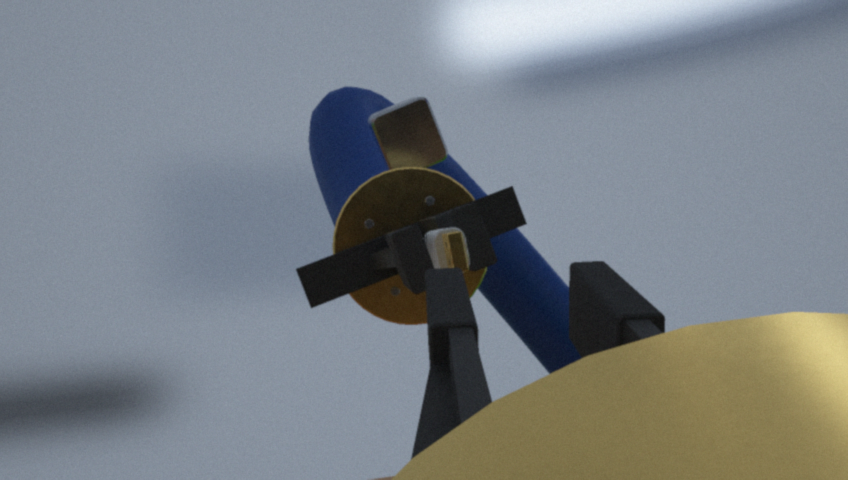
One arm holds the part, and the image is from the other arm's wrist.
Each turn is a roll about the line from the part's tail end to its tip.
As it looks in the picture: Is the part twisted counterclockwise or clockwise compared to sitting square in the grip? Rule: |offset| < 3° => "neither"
Clockwise
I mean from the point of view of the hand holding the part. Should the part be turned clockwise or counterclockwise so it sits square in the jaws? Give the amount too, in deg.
10° clockwise
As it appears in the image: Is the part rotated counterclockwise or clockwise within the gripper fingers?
Clockwise
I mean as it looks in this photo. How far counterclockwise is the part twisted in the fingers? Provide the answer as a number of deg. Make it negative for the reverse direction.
-10
